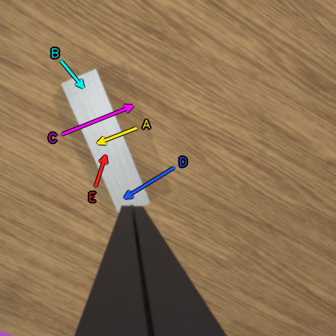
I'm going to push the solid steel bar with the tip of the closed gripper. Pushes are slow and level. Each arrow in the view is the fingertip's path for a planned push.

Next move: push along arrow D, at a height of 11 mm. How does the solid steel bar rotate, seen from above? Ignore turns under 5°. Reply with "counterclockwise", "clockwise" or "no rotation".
clockwise
